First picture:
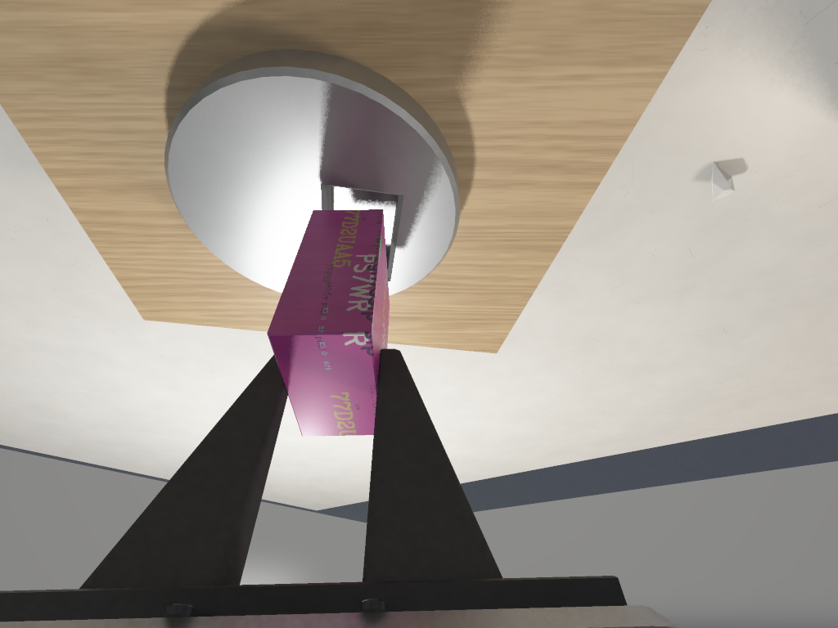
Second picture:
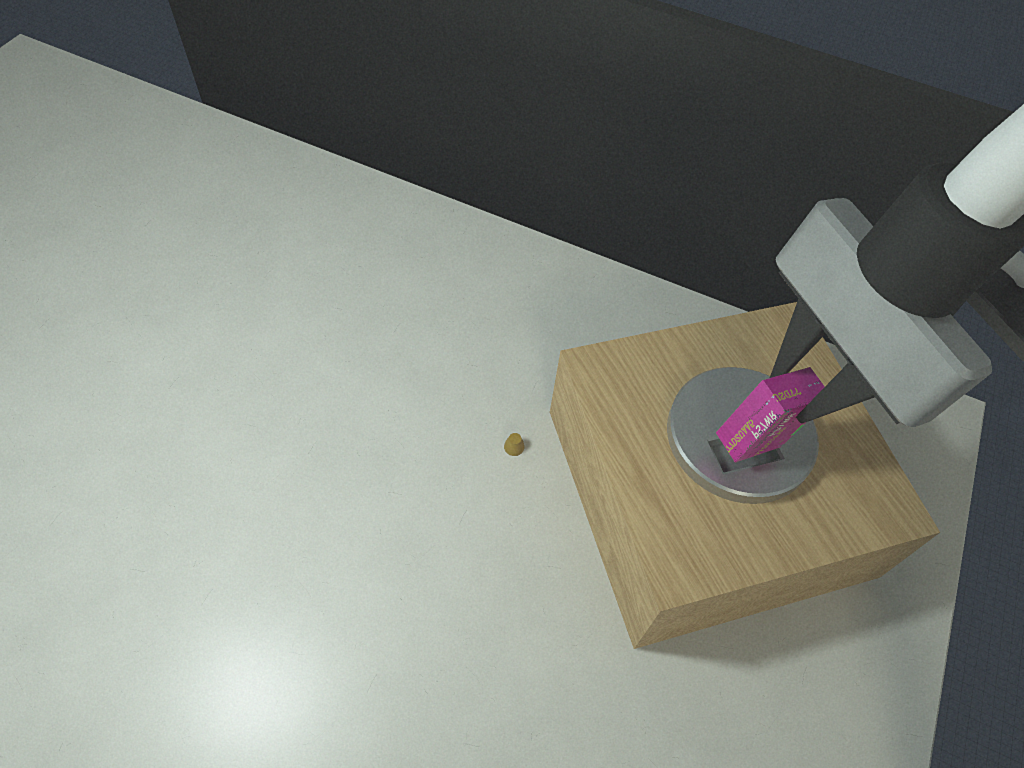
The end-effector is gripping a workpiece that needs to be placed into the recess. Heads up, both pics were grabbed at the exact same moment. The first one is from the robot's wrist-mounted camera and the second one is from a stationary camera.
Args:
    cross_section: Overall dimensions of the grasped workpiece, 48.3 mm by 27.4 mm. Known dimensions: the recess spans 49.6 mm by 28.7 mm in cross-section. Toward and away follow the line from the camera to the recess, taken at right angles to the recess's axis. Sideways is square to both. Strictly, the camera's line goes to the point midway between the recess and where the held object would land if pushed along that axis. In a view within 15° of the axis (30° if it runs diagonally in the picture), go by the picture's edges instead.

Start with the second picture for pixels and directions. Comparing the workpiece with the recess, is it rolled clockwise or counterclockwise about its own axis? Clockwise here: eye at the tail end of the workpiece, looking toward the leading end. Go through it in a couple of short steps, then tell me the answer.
Across its leading end, its midline runs from (738, 426) to (757, 454)
Matched to the recess, that would run from (741, 425) to (755, 455)
So it's rolled about 9° counterclockwise
=> counterclockwise
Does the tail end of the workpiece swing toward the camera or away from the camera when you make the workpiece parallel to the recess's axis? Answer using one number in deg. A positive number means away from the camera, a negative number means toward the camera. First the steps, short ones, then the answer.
If it were straight, the workpiece would be seen about 35° from end-on
It's seen about 45° from end-on
Its tail end leans 45 - 35 = 10° away from the camera, so its leading end points toward the camera
=> -10
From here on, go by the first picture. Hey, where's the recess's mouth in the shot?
(360, 238)
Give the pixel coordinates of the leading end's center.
(354, 260)
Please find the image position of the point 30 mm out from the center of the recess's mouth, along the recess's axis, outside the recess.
(352, 290)
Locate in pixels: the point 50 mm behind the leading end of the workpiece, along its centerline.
(340, 343)
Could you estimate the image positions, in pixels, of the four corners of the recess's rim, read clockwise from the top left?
(326, 188), (398, 198), (386, 278), (328, 271)
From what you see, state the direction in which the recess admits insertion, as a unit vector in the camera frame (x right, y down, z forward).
[0.01, -0.81, 0.59]
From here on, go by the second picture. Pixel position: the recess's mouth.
(745, 448)
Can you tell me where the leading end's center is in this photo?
(748, 440)
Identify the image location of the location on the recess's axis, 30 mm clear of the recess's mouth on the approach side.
(757, 429)
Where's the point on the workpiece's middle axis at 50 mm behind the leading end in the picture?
(782, 404)
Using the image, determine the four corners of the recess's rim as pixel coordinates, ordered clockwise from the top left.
(709, 439), (765, 426), (781, 457), (724, 471)
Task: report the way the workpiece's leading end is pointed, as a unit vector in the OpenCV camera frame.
[-0.27, 0.57, 0.77]
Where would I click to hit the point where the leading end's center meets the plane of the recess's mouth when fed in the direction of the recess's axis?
(743, 447)
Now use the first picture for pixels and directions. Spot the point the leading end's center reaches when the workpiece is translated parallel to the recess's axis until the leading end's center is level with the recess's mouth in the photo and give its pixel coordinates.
(357, 240)
